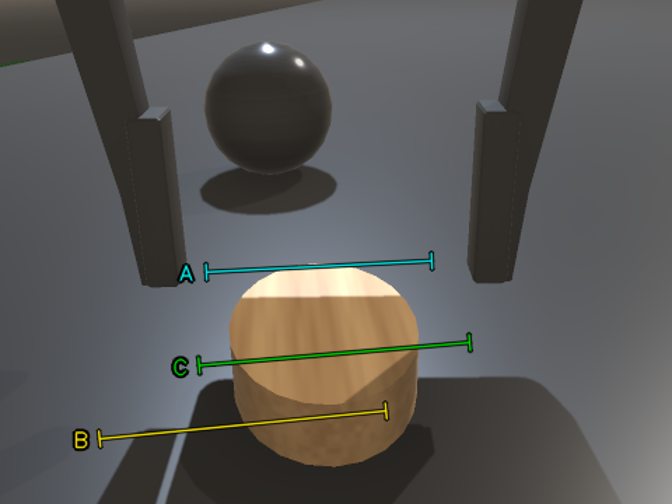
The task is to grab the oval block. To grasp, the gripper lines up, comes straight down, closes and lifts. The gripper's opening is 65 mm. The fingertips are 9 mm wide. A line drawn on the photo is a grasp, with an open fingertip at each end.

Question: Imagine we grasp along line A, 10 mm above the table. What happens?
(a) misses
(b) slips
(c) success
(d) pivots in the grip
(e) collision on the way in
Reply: a
